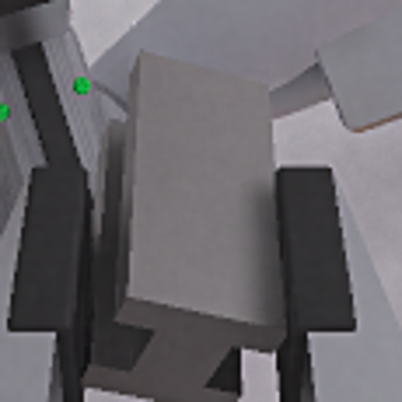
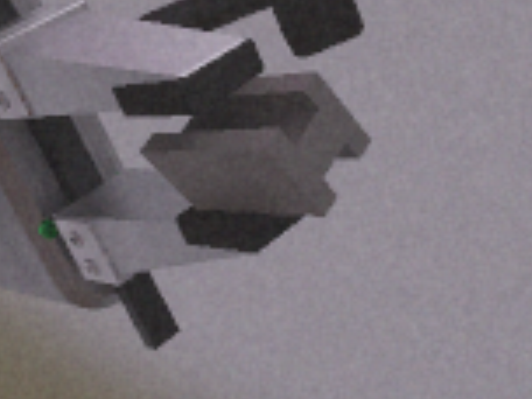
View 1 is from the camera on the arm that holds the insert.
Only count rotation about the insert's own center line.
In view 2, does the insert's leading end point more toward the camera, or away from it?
toward

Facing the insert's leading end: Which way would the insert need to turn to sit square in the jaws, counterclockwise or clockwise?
clockwise
